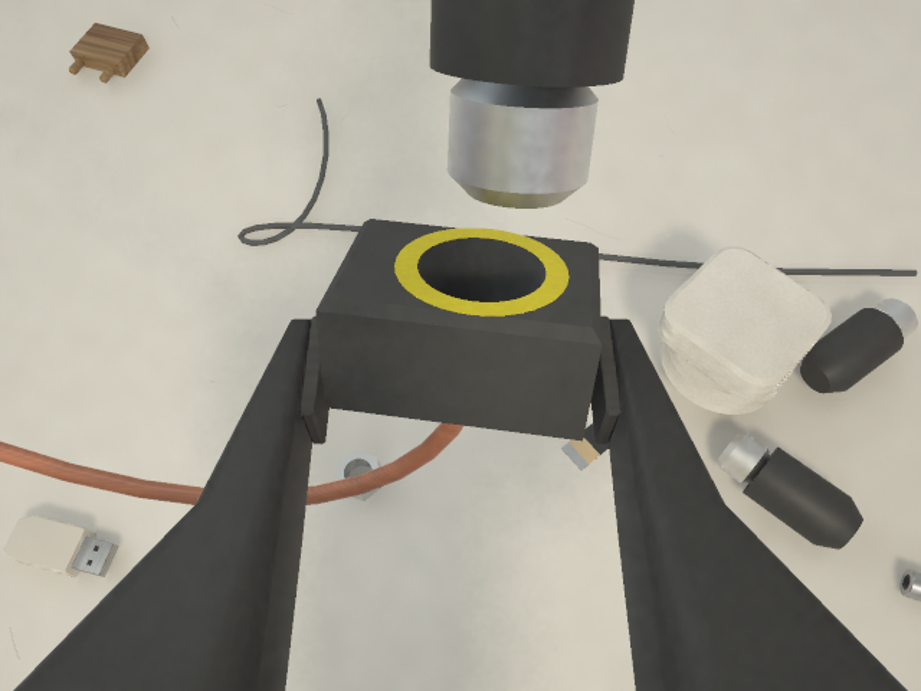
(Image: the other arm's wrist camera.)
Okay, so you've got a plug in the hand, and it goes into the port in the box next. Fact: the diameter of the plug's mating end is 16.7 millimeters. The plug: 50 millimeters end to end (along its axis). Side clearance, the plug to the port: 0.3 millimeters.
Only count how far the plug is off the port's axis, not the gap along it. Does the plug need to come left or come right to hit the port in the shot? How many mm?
Left, 3.4 mm
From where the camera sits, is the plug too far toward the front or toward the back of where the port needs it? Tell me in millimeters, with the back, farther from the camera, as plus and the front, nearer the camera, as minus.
-3.0 mm
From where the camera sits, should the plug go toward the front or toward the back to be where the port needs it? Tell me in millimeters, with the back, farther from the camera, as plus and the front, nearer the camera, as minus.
+3.0 mm
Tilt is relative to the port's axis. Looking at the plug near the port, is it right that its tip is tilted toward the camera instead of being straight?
Yes
